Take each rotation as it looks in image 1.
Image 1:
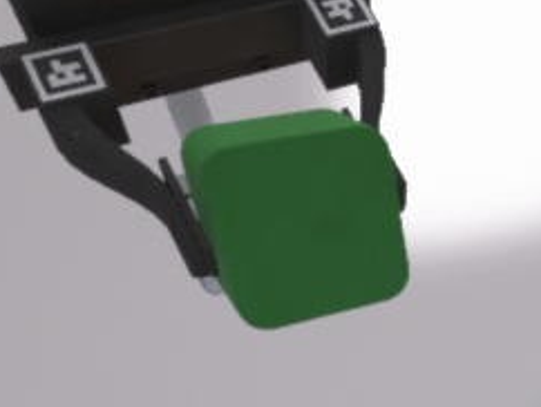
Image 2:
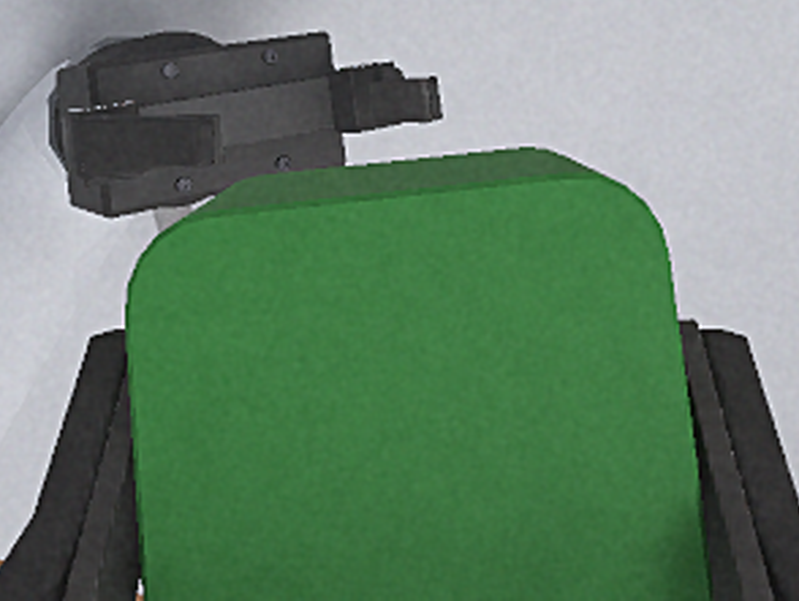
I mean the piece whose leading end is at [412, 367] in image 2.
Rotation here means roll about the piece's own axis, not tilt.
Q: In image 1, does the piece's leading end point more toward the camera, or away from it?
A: toward
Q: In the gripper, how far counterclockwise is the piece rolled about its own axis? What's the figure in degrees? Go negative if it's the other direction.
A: -6
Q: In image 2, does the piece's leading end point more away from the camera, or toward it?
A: away
